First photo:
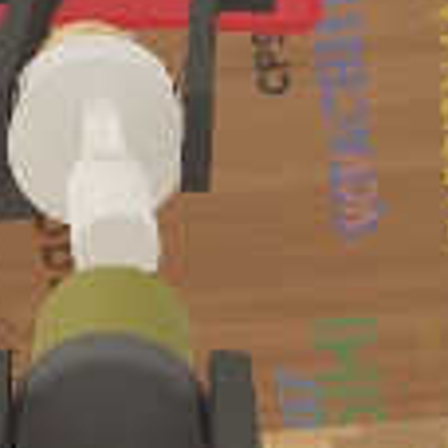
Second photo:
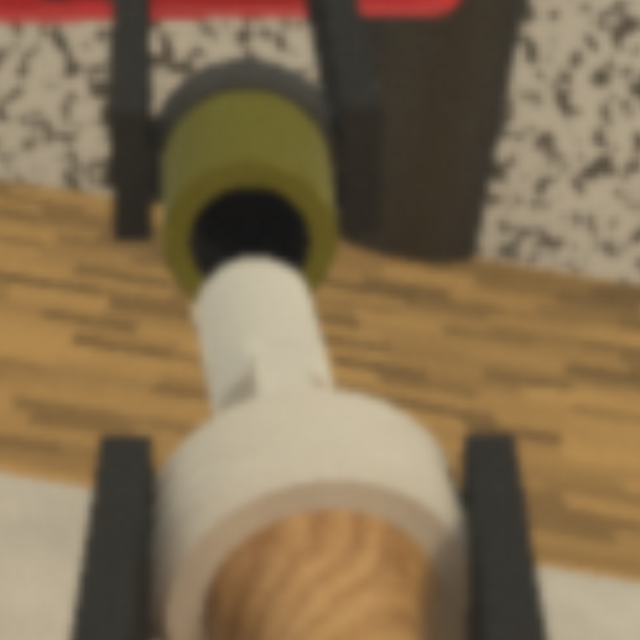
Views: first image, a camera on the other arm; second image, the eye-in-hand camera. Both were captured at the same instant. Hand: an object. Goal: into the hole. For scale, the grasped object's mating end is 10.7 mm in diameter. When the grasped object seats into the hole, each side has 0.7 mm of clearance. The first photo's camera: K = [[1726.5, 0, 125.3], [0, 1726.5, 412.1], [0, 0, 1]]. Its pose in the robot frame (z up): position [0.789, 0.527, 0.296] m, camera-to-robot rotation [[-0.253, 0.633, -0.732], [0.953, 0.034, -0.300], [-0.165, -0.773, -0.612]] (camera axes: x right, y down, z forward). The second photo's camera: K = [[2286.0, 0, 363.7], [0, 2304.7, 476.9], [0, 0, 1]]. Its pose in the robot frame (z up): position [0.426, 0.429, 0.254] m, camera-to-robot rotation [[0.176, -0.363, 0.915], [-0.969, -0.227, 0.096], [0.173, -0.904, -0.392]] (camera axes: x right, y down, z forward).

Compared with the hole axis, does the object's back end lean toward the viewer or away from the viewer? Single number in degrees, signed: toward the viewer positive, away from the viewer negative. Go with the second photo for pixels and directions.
-2

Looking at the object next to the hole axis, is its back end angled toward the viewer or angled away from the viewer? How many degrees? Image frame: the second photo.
Away, 2°

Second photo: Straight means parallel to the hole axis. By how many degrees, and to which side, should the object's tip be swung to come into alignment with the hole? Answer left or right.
5 degrees, right

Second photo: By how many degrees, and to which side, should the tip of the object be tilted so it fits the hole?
5° to the right

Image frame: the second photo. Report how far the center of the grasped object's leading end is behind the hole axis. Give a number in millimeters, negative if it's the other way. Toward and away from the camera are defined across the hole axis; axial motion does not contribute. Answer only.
-1.5

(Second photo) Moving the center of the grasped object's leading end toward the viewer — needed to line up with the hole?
No
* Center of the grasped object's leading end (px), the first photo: (117, 252)
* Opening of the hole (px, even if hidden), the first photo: (113, 332)
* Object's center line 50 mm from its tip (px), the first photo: (93, 110)
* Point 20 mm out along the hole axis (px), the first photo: (116, 253)
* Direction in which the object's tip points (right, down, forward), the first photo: [0.07, 0.49, -0.87]
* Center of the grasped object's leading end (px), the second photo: (252, 308)
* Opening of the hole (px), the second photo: (249, 242)
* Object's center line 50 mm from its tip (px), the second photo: (326, 632)
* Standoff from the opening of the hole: 17.4 mm
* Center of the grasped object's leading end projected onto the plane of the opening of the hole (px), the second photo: (248, 227)
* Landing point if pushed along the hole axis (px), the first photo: (114, 320)
